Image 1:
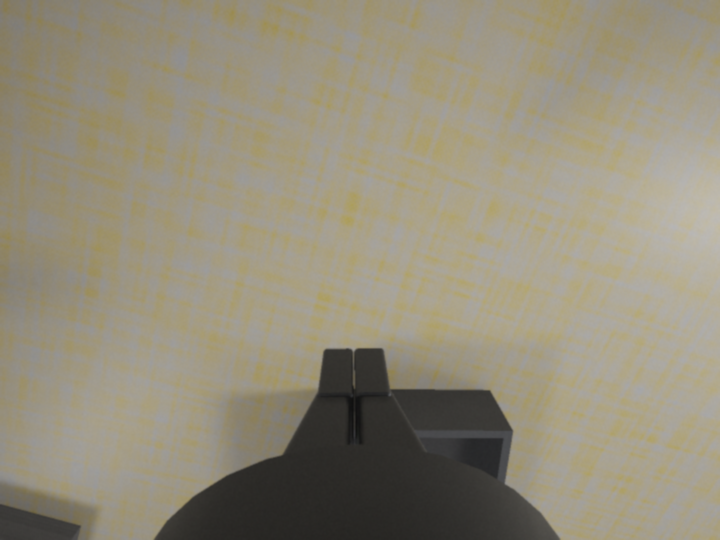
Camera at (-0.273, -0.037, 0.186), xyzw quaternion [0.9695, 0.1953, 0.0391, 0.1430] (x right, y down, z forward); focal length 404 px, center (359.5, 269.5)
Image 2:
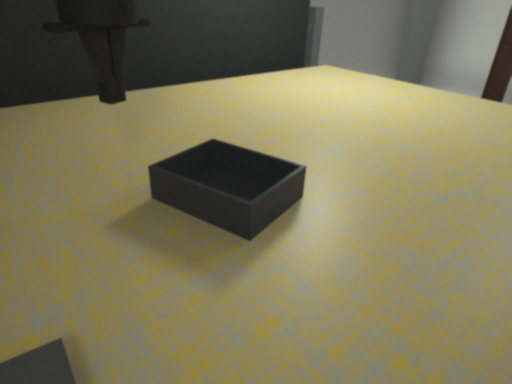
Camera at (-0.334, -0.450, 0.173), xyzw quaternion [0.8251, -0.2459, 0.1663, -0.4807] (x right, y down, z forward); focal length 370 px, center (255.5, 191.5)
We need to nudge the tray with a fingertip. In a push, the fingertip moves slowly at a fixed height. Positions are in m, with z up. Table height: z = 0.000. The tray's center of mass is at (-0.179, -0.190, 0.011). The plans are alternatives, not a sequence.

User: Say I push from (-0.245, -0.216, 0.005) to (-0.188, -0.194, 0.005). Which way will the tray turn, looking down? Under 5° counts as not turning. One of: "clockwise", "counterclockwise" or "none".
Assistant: none

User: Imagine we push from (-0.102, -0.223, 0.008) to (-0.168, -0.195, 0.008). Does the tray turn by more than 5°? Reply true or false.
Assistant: true

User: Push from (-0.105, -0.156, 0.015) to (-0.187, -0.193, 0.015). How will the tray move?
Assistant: It slides along with almost no turn.

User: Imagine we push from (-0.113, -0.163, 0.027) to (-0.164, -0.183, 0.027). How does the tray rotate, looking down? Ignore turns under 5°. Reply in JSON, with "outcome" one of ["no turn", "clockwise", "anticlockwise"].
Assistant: {"outcome": "no turn"}
